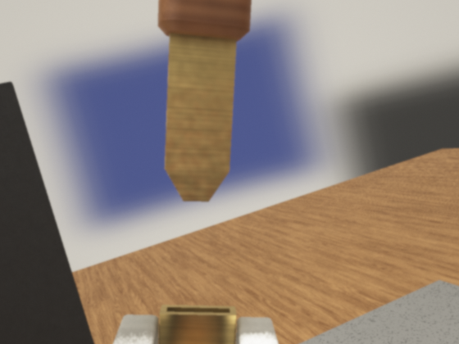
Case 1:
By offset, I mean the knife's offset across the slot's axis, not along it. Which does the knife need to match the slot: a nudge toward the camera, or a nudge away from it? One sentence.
It needs a nudge away from the camera.

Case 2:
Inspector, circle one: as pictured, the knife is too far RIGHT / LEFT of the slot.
Left
